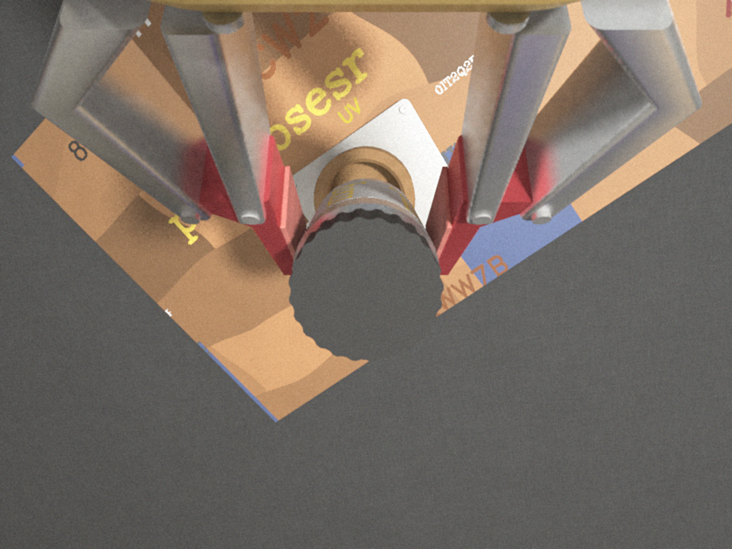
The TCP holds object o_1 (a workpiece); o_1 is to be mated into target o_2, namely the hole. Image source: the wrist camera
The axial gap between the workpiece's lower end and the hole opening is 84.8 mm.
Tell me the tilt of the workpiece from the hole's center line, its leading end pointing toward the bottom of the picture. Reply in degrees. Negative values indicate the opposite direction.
1
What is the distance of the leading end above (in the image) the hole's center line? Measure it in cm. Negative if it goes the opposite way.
0.36
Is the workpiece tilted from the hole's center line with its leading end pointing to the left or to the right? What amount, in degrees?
left, 4°
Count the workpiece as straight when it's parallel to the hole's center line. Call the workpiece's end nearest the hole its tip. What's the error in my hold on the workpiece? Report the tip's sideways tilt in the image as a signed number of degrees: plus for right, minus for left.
-4°
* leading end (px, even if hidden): x=365, y=230
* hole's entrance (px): x=364, y=201
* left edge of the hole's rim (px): x=326, y=200
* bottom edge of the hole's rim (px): x=364, y=238
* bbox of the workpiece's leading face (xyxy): [318, 182, 413, 274]
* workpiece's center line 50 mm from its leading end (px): x=365, y=268
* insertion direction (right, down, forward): [0.07, -0.34, 0.94]
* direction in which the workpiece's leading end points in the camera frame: [0.00, -0.34, 0.94]
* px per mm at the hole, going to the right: 1.6
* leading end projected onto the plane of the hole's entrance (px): x=376, y=195
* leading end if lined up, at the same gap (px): x=348, y=238
